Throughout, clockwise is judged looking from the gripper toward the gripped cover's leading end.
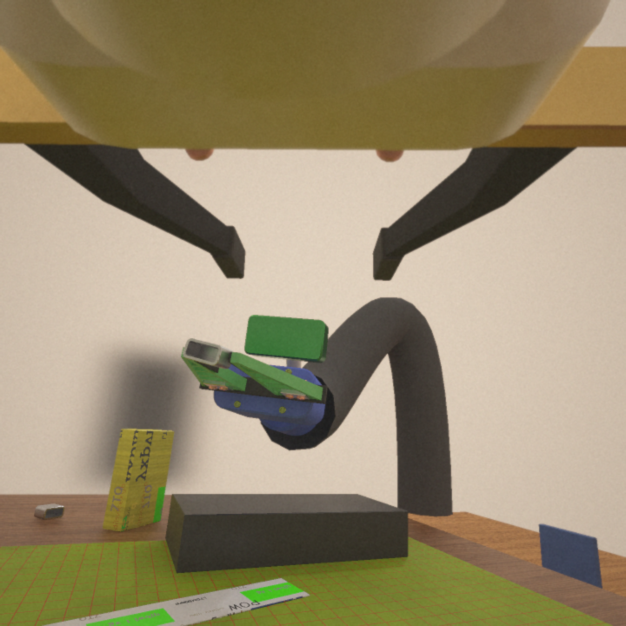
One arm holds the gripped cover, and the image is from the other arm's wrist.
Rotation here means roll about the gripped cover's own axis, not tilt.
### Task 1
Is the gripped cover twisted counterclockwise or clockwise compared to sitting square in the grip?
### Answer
counterclockwise
